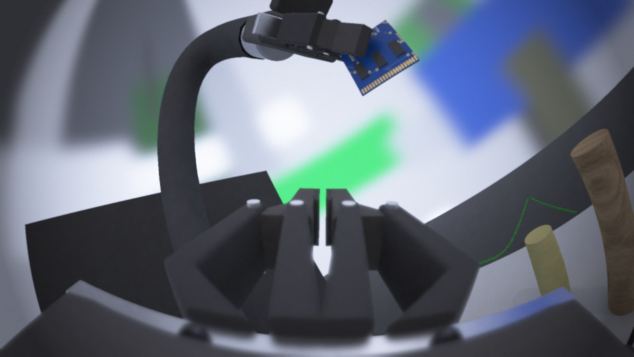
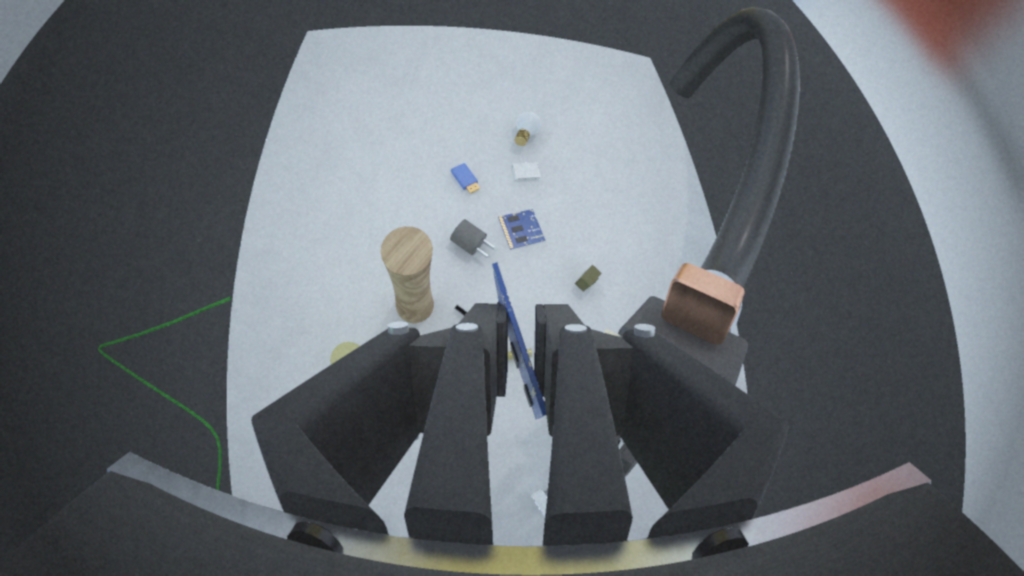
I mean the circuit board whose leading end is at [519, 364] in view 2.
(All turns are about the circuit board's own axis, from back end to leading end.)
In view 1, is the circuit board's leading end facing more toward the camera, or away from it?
toward
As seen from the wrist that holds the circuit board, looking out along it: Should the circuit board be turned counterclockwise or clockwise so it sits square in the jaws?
clockwise
